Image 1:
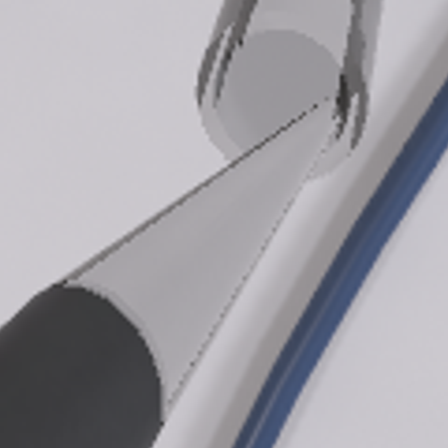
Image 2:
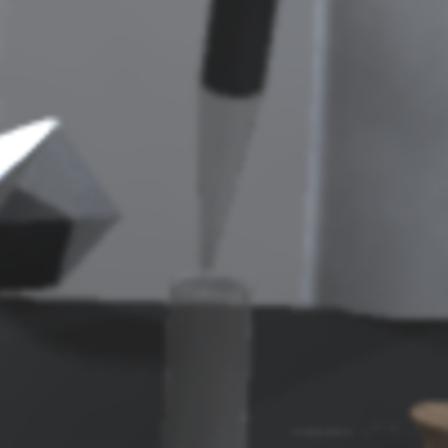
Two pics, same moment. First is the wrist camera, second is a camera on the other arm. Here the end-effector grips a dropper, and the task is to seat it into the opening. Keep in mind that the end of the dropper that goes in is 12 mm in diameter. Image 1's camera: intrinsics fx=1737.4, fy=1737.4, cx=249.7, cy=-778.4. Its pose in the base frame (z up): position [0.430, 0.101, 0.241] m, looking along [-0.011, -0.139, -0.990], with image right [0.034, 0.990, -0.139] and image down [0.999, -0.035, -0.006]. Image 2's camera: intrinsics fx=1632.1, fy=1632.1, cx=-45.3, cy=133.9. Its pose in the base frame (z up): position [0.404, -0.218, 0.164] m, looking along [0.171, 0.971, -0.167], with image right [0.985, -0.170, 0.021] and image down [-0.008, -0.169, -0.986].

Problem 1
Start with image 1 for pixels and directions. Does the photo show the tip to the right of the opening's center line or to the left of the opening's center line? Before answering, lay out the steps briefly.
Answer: Tip at [329, 113], opening at [281, 97]
Gap along the axis ≈ 2.1 mm
Pushed straight in, it lands at [332, 101]
Its miss has a component of 50.5 px to the right
Scale that way ≈ 11.07 px/mm
Offset = 50.5 / 11.07 = 4.6 mm
So: Right
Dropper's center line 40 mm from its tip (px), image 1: [96, 366]
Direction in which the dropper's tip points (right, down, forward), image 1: [0.45, 0.02, 0.89]
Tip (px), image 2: [205, 268]
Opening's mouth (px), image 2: [211, 284]
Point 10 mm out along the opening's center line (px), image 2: [213, 234]
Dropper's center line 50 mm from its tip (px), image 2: [238, 39]
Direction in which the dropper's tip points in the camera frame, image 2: [-0.05, 0.88, 0.47]
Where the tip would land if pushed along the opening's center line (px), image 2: [204, 278]
